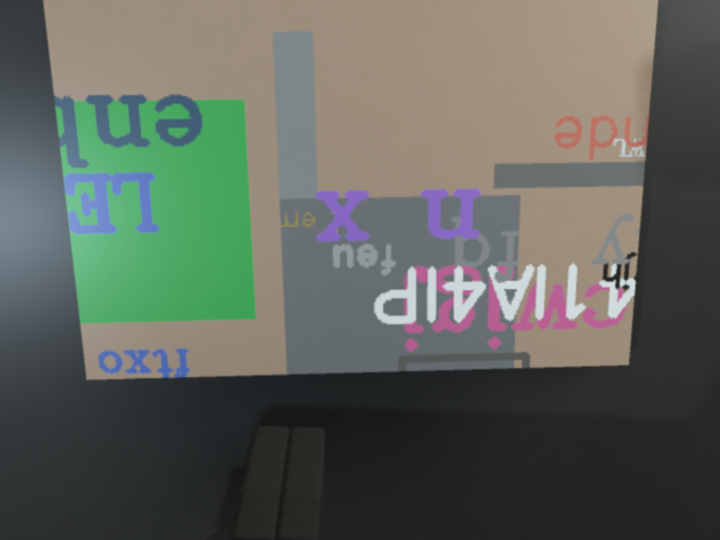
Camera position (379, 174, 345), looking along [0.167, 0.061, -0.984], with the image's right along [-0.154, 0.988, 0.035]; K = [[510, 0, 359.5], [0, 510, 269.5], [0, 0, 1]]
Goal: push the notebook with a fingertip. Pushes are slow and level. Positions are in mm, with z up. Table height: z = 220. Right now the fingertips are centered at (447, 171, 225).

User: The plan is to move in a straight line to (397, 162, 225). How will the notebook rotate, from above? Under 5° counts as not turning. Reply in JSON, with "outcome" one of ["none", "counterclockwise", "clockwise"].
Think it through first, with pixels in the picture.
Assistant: The push goes from (290, 448) to (281, 249).
In the picture, it goes mostly up.
The center of mass is at (358, 195).
The push's line passes left of the center of mass.
Pushing up, left of the center of mass, turns it clockwise.
Answer: {"outcome": "clockwise"}
